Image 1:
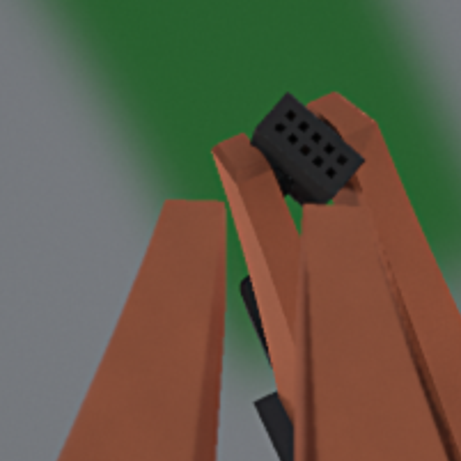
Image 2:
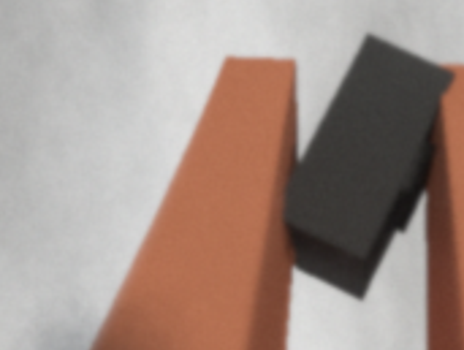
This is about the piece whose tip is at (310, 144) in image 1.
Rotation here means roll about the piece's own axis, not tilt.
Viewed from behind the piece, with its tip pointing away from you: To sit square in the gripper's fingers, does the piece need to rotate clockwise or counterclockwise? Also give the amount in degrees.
Counterclockwise, 24 degrees
